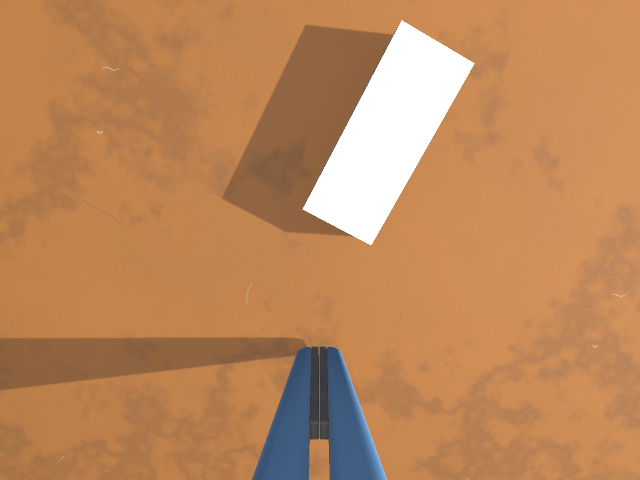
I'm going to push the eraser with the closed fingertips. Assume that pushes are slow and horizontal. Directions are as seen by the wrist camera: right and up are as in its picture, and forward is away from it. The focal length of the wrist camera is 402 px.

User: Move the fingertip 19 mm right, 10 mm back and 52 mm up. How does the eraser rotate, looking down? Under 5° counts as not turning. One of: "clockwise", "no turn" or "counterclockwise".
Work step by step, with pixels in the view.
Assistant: The push goes from (319, 353) to (388, 179).
In the view, it goes mostly up.
The center of mass is at (382, 139).
The push's line passes right of the center of mass.
Pushing up, right of the center of mass, turns it counterclockwise.
Answer: counterclockwise

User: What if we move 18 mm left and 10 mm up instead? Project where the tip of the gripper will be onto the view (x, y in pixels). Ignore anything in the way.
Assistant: (261, 320)
